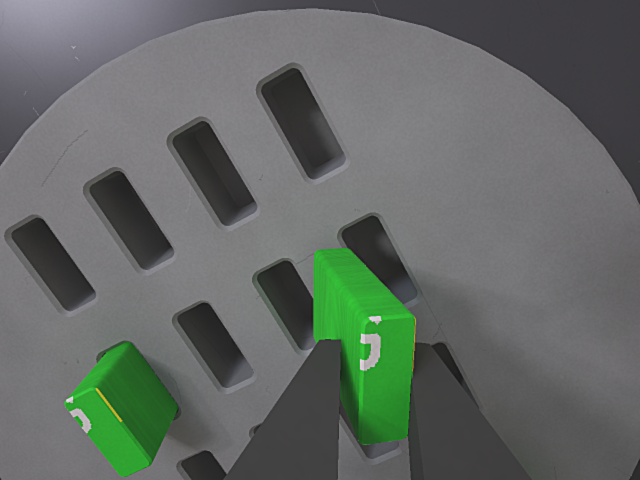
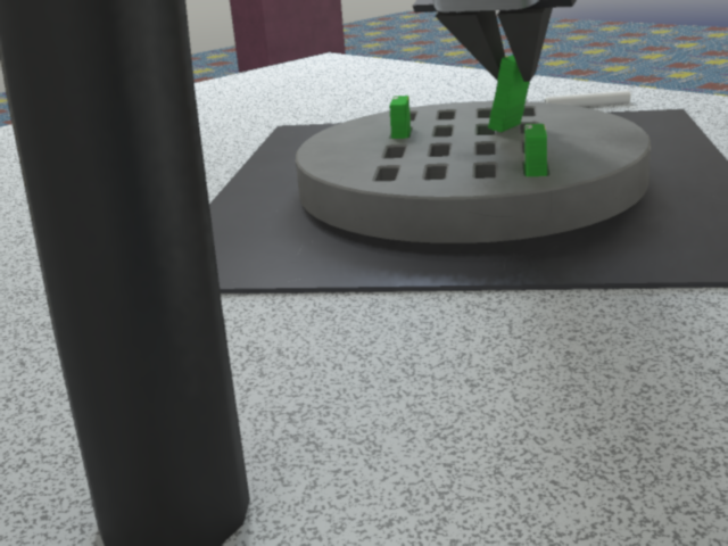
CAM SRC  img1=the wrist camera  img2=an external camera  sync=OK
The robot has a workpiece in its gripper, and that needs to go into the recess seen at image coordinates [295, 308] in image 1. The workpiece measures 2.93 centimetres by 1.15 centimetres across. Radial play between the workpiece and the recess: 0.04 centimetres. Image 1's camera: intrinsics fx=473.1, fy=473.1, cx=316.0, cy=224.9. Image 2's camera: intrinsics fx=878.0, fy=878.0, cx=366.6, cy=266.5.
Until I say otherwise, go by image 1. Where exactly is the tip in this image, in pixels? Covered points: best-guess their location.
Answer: (331, 294)

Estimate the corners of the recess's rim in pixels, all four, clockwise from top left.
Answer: (253, 277), (288, 259), (335, 338), (301, 355)

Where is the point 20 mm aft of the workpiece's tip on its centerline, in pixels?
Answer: (349, 322)

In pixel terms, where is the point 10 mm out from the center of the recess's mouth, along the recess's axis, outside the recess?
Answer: (293, 323)

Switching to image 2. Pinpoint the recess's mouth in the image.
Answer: (485, 129)

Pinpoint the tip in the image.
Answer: (504, 126)

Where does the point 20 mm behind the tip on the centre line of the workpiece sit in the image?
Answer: (510, 98)

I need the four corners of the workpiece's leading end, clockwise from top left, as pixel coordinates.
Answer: (487, 128), (507, 119), (520, 124), (501, 132)

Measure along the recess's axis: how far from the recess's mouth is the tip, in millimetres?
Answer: 1.7 mm

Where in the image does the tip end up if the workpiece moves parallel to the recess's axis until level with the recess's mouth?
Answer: (504, 128)

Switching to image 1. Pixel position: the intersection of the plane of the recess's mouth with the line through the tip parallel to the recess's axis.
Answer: (331, 292)

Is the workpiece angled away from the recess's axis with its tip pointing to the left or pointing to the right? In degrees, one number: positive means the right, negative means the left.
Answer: -13

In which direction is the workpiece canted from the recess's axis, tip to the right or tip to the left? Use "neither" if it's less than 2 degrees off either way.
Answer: Left

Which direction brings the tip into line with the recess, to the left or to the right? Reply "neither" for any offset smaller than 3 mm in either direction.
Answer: Left

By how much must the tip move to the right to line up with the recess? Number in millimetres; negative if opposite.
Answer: -10.9

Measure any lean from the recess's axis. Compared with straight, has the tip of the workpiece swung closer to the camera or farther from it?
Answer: farther

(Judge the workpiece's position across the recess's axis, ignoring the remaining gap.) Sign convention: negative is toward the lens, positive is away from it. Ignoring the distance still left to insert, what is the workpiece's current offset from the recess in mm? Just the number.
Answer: -6.3

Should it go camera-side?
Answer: No.

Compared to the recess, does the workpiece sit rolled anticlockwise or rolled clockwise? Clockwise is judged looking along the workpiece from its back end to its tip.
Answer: Clockwise

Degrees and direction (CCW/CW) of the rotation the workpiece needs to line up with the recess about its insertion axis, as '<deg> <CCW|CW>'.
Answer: 29 CCW

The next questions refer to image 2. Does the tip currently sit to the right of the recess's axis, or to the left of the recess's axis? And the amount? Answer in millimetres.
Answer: Right, 12.6 mm

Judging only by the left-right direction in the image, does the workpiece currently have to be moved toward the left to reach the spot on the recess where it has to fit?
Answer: Yes
